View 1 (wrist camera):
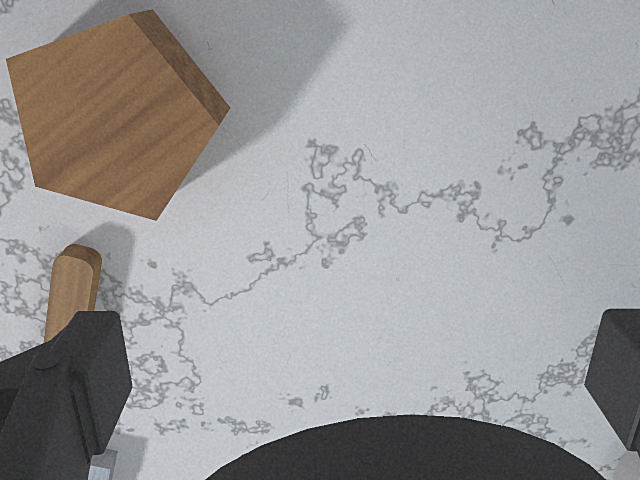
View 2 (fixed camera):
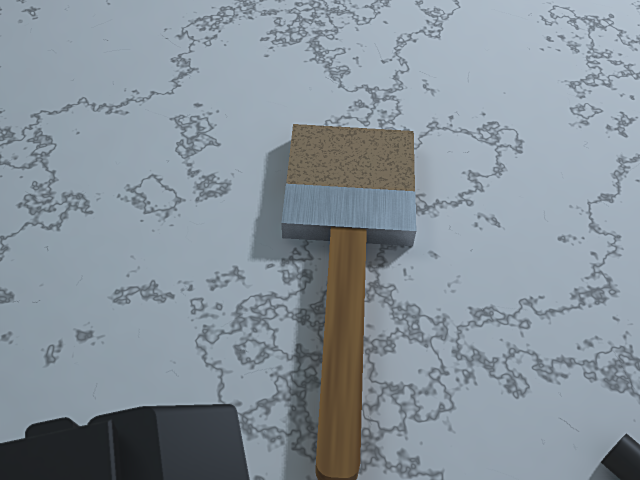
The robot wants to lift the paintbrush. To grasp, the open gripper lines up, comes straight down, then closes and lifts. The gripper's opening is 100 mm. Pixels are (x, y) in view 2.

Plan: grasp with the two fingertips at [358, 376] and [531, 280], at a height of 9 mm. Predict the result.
A finger hits the paintbrush on the way in.
